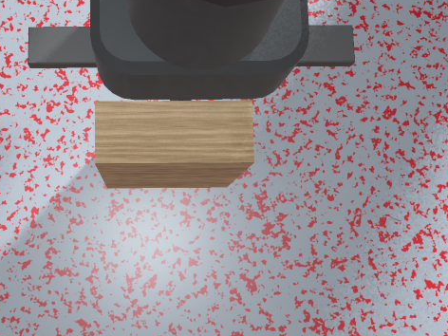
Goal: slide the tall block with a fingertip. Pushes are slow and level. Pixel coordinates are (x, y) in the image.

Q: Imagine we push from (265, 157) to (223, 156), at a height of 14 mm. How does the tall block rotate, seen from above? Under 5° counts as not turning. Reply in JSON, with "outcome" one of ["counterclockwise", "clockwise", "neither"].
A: {"outcome": "neither"}
